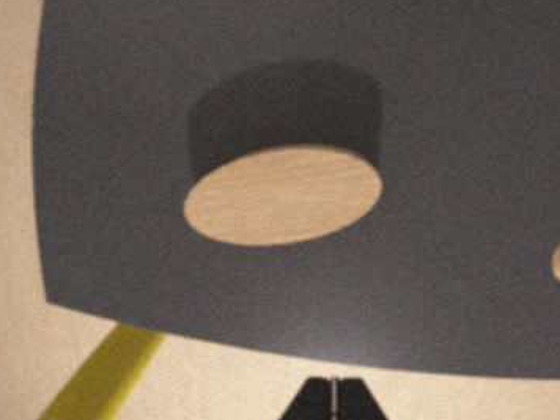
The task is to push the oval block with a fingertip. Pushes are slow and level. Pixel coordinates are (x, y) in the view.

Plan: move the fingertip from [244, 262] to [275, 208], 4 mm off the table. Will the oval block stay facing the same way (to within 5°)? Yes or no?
Yes
